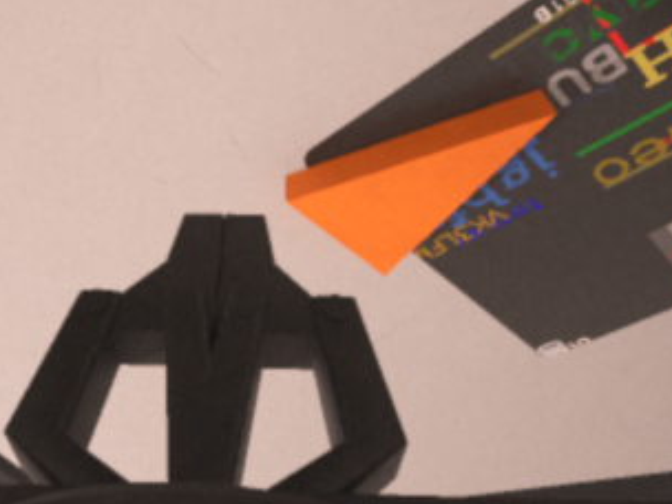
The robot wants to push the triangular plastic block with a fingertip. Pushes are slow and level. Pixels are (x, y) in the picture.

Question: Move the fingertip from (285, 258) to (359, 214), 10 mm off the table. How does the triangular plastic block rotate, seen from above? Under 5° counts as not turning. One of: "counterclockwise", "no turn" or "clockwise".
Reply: no turn

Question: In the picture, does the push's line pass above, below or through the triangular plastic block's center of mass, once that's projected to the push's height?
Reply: Through it

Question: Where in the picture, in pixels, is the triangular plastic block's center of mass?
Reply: (398, 190)
